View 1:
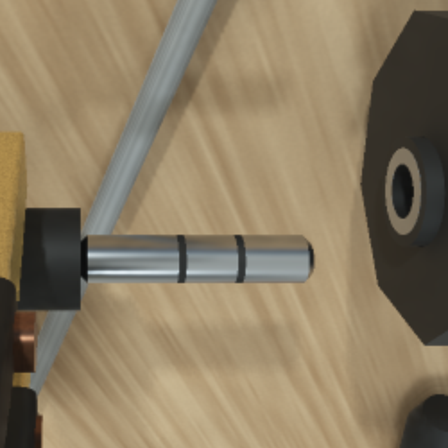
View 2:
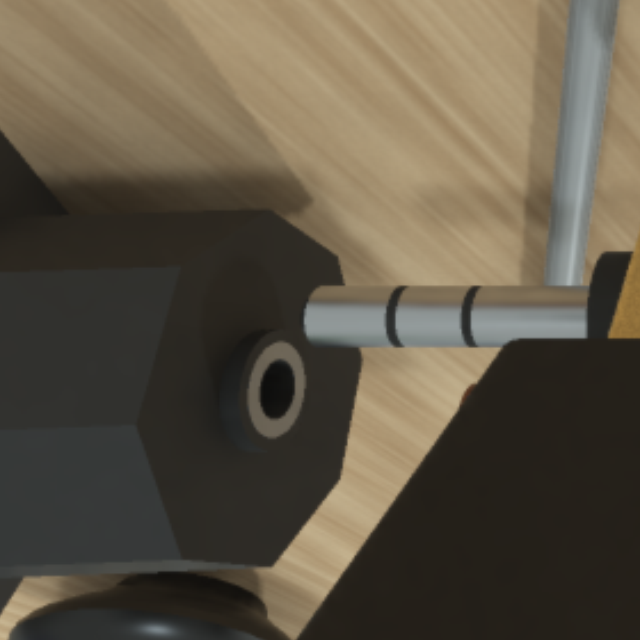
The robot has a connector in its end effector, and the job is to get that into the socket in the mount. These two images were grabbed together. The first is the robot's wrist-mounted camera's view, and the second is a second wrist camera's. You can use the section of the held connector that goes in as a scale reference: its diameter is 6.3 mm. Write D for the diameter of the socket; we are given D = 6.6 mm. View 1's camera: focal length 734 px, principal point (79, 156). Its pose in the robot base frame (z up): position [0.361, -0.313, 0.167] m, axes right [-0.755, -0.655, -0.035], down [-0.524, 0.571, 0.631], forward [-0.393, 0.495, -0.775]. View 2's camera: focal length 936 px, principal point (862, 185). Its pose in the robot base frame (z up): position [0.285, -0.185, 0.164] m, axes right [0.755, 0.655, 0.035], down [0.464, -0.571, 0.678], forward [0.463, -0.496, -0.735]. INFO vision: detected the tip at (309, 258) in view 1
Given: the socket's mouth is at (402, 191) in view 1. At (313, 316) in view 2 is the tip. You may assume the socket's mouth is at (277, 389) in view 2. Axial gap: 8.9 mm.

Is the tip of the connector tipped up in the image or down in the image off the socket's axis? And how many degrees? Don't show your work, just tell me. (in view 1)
up, 1°
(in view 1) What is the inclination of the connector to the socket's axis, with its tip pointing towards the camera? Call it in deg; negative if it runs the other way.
-2
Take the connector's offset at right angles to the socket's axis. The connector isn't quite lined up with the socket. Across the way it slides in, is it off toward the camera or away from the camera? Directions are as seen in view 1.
away
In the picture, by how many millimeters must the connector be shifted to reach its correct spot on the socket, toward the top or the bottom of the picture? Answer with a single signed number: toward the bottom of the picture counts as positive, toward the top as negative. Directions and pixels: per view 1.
-8.6 mm
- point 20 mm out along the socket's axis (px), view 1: (235, 188)
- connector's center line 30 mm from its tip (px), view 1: (80, 258)
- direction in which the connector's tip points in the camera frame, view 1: [1.00, 0.00, 0.00]
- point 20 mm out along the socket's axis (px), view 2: (458, 382)
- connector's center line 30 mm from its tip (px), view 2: (605, 316)
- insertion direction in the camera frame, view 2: [-1.00, 0.03, -0.02]
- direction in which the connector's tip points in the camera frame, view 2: [-1.00, 0.00, 0.00]
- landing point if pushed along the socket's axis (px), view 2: (226, 319)
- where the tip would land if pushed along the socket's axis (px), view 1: (377, 260)
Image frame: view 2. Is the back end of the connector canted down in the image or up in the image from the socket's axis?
down
